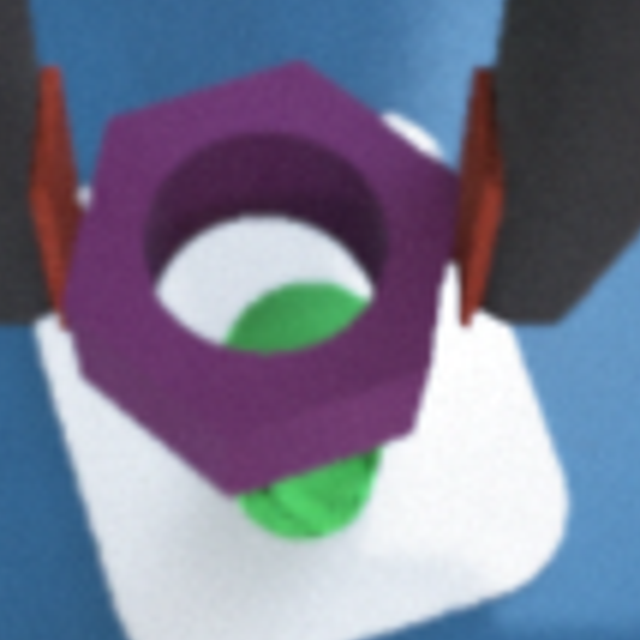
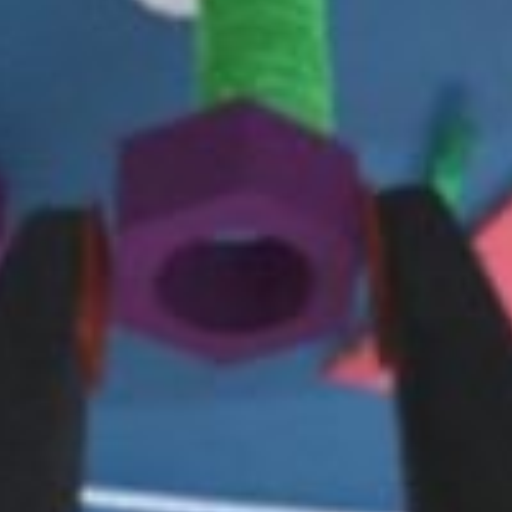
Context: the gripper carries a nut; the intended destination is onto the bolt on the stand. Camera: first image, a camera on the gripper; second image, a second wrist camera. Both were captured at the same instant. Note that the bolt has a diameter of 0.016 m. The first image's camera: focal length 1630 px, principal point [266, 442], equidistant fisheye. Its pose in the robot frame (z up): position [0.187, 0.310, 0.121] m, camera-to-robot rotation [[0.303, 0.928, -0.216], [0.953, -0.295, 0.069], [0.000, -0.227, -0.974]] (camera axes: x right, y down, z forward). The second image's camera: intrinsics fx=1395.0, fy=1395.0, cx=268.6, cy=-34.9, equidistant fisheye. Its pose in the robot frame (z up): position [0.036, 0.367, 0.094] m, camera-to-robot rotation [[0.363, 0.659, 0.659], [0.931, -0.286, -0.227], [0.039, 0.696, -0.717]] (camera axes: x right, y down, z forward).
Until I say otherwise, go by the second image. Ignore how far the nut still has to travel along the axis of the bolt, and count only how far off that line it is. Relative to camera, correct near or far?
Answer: Far
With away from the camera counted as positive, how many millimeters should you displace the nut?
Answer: 0.9 mm
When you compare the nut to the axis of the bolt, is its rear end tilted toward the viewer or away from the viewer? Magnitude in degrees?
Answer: toward, 6 deg
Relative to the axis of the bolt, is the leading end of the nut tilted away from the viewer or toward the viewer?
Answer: away
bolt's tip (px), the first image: [312, 367]
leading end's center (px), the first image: [263, 318]
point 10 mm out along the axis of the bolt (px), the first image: [316, 331]
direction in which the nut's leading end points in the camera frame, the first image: [-0.01, 0.33, 0.94]
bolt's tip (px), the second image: [265, 126]
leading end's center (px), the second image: [232, 190]
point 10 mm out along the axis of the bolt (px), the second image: [269, 196]
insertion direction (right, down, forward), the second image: [-0.04, -0.70, 0.72]
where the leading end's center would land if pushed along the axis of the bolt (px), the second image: [230, 122]
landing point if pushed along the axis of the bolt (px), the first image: [263, 354]
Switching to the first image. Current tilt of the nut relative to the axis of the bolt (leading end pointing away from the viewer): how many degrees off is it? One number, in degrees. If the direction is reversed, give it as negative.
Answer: -6
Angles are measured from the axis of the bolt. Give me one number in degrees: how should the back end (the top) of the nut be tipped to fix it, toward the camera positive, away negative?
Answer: +6°
